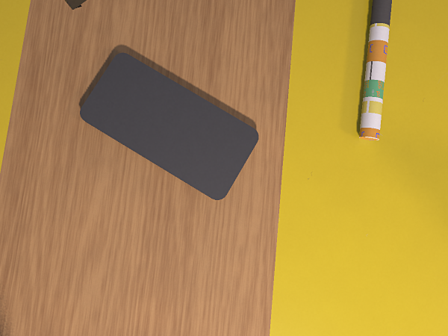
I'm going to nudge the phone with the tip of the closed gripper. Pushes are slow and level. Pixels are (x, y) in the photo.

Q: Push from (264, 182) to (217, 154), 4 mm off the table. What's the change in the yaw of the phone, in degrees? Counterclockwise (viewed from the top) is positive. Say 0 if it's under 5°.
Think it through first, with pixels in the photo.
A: In the photo, it goes mostly left.
The center of mass is at (169, 125).
The push's line passes through the center of mass.
Pushing left, through the center of mass, slides it with almost no turn.
Answer: 0
